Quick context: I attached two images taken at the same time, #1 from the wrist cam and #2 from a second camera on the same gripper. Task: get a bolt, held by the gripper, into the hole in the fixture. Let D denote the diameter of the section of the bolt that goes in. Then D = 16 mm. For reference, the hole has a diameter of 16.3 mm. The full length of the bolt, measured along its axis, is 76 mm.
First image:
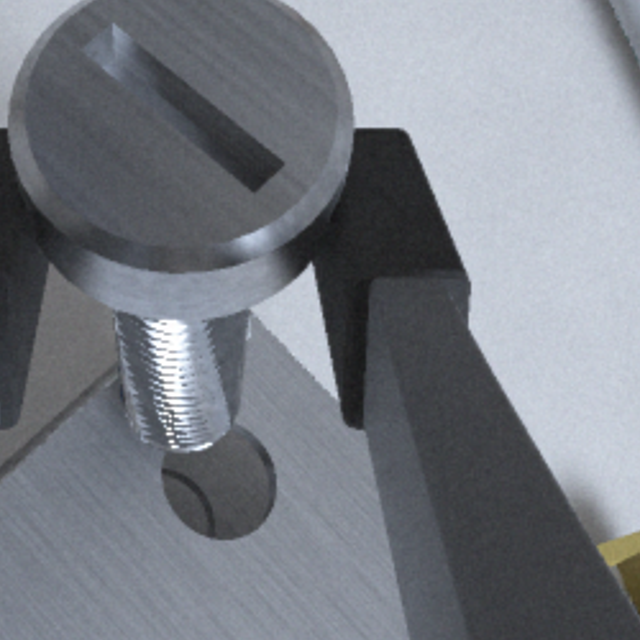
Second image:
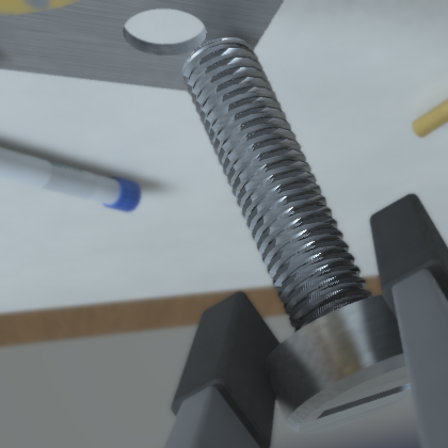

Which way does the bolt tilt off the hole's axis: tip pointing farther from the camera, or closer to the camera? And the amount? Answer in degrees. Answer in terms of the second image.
8° farther

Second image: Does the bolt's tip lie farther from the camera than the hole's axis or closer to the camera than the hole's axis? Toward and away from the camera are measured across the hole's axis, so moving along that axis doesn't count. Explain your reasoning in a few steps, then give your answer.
The second image: tip at (217, 62), hole at (165, 33)
The first image: tip at (181, 397), hole at (219, 478)
Let g be the gap along the axis, d the offset away from the second image's camera, and s the offset to the right in the second image
s ≈ 10.1 mm
In the second image it looks 5.9 mm out along the axis: 0.83 g + 0.55 d - 0.02 s = 5.9
In the first image it looks 2.3 mm out along the axis: 0.43 g + 0.83 d - 0.36 s = 2.3
Solving: g = 4.0 mm, d = 5.1 mm
Answer: Farther
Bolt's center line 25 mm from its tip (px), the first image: (181, 326)
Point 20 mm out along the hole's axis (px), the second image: (169, 123)
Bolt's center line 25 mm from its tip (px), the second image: (262, 159)
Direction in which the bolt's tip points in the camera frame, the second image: [-0.40, -0.84, 0.37]
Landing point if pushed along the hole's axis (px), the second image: (216, 46)
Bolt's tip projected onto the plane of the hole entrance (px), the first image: (172, 406)

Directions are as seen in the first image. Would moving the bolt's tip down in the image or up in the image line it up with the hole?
Down

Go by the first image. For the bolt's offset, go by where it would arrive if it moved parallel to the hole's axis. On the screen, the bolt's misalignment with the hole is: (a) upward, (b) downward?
(a) upward
